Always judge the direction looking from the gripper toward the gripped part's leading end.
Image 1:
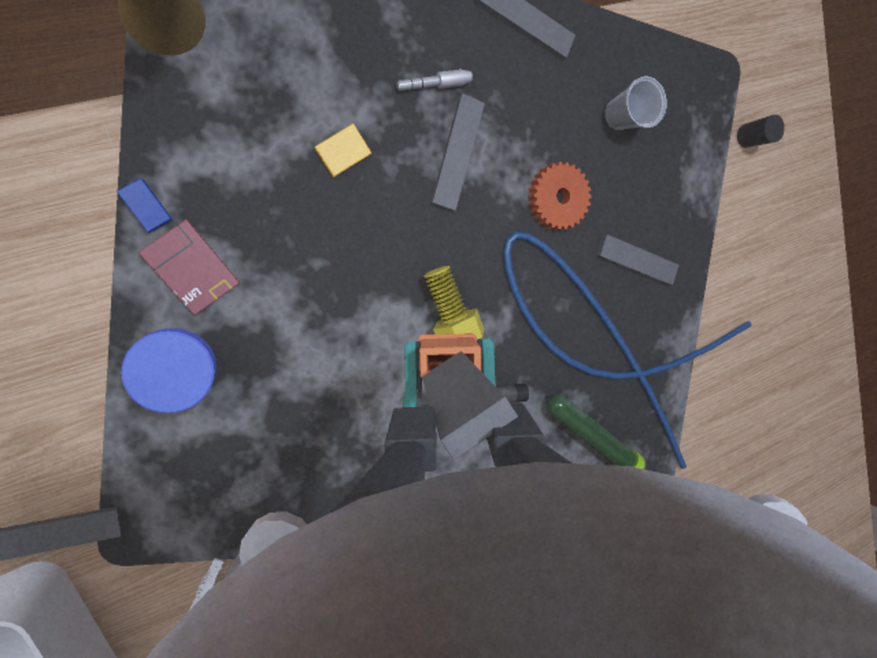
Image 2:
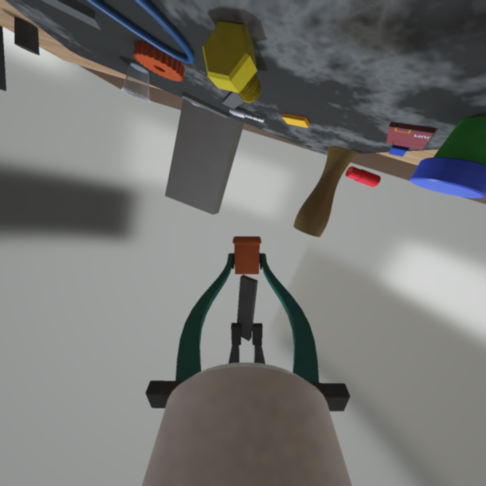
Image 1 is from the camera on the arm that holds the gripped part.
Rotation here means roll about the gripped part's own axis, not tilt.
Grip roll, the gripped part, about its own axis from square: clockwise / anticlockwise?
anticlockwise
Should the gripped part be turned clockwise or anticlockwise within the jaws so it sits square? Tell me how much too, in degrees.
clockwise, 31 degrees
